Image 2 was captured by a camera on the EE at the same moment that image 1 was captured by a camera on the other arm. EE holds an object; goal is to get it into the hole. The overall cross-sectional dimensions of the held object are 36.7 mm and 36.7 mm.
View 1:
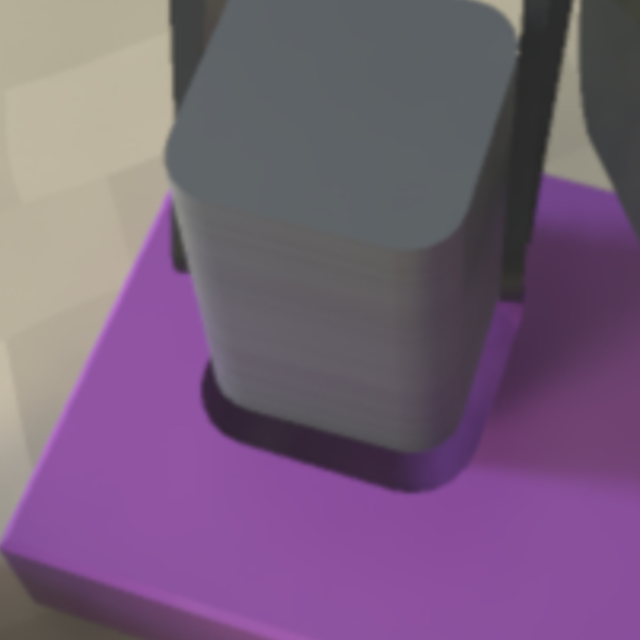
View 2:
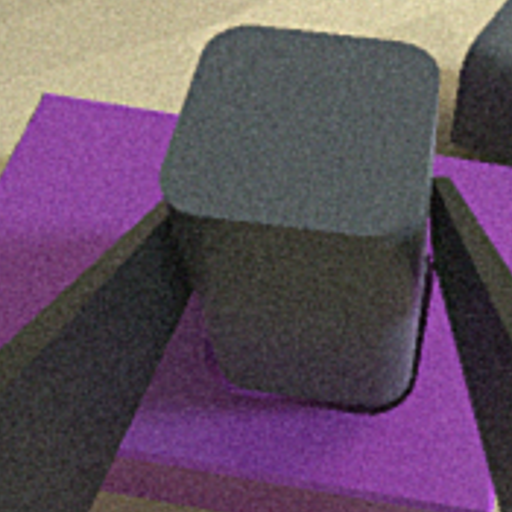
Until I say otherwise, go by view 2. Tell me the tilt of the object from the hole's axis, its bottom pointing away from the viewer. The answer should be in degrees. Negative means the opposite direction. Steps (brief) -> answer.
If it were straight, the object would be seen about 29° from end-on
It's seen about 29° from end-on
Its top leans 29 - 29 = 0°
Answer: 0

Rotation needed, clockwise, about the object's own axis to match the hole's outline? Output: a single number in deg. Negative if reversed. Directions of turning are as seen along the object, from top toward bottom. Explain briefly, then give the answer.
Across its bottom, its midline runs from [233, 300] to [418, 323]
Matched to the hole, that would run from [234, 297] to [417, 326]
So it's rolled about 2° anticlockwise
Answer: 2

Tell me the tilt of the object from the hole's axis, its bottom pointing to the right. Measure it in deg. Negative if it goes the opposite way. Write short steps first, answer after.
Bottom at [325, 311]
50 mm back along its center line: [309, 155]
If it were straight, that would be at [318, 153]
The difference has a component of 8.6 px to the left
At about 6.6 px/mm, that's 8.6 / 6.6 = 1.3 mm
Its top leans asin(1.3 / 50) = 1° that way, so its bottom points to the right
Answer: 1

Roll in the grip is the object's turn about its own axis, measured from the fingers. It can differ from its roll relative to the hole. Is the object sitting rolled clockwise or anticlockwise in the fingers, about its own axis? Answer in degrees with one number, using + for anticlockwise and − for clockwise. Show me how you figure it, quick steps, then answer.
Across its bottom, its midline runs from [233, 300] to [418, 323]
Square in the fingers, that would run from [231, 315] to [418, 308]
So it's rolled about 10° clockwise
Answer: -10

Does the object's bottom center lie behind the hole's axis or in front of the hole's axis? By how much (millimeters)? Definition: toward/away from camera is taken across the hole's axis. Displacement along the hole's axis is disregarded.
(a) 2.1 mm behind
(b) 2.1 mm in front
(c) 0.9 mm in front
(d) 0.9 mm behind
b

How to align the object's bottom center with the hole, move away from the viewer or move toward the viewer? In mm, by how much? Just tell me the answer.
Away, 2.1 mm

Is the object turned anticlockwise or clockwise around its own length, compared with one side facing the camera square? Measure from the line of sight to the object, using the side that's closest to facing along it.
Clockwise

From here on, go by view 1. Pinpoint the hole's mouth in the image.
[365, 338]

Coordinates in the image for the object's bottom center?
[362, 316]

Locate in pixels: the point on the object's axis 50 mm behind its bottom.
[347, 132]

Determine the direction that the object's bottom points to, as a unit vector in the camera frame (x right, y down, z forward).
[0.00, 0.57, 0.82]

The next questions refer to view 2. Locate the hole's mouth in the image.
[323, 309]

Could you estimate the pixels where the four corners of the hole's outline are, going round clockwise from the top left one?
[248, 209], [441, 241], [409, 423], [191, 385]

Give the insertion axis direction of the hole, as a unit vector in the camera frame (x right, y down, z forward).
[-0.06, 0.57, 0.82]

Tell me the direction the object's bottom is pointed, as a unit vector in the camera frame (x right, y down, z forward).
[-0.04, 0.56, 0.83]

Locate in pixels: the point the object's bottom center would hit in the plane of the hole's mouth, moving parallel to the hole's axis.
[325, 318]

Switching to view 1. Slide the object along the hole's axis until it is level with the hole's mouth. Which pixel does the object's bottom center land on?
[364, 325]

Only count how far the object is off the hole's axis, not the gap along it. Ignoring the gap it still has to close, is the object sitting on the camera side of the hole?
No

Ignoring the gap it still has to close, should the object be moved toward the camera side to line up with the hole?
Yes
